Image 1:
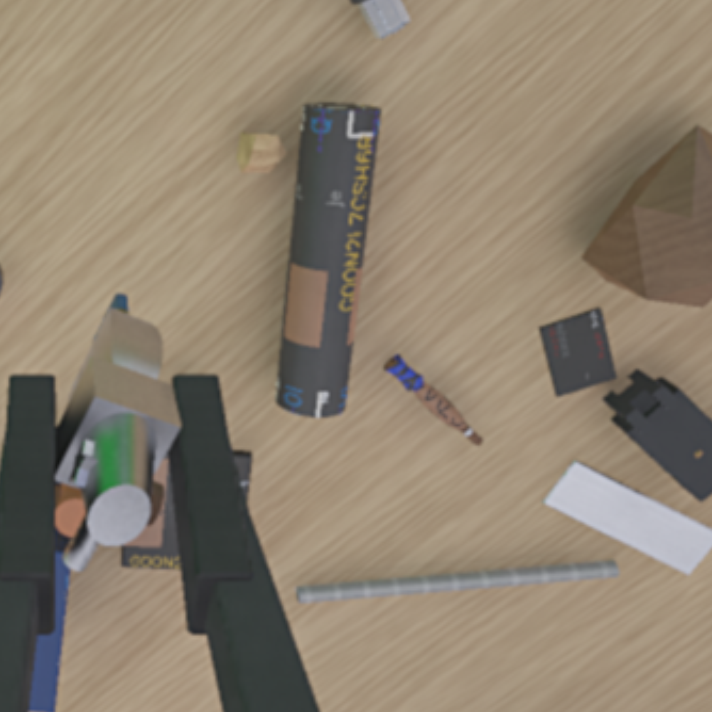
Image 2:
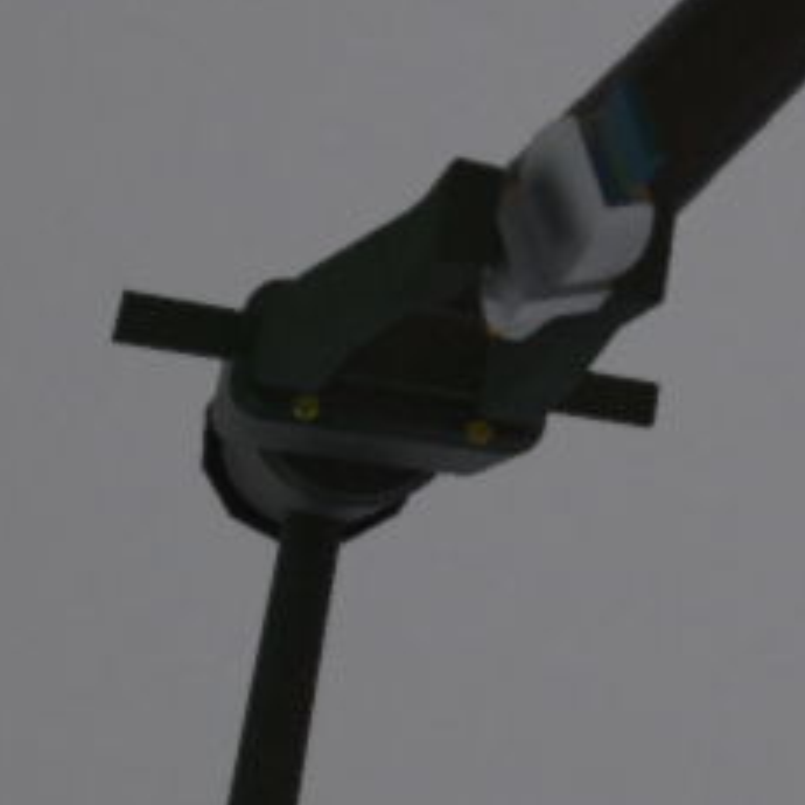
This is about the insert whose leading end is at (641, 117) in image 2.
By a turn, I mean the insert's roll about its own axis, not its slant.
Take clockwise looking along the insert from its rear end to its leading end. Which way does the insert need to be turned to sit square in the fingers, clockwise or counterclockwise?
counterclockwise
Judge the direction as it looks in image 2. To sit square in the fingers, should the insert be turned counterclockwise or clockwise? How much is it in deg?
clockwise, 22°
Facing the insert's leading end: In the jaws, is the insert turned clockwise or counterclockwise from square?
counterclockwise
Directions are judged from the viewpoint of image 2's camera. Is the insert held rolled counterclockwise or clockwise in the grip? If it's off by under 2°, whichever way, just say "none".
counterclockwise
